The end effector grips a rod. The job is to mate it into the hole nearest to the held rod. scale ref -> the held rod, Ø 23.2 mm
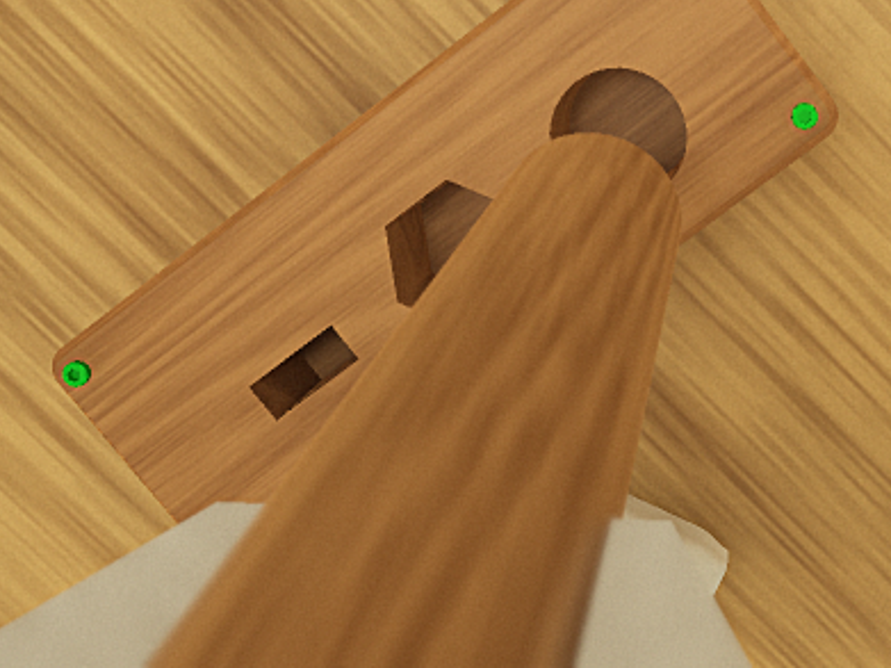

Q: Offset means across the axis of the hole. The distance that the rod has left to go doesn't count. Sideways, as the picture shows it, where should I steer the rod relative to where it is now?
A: Further left

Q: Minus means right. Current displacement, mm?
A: -2.2 mm

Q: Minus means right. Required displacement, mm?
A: 2.2 mm

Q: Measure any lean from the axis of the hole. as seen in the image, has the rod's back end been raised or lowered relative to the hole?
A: it's been lowered.

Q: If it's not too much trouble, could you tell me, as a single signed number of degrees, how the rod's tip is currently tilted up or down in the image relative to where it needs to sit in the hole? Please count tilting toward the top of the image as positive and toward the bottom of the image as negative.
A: +8°

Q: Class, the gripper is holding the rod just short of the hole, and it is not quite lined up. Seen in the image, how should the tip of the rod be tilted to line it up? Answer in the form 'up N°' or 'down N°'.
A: down 8°

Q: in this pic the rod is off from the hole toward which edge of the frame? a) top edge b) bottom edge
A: b

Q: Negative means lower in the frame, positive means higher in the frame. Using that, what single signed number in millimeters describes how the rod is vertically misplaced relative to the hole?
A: -4.6 mm
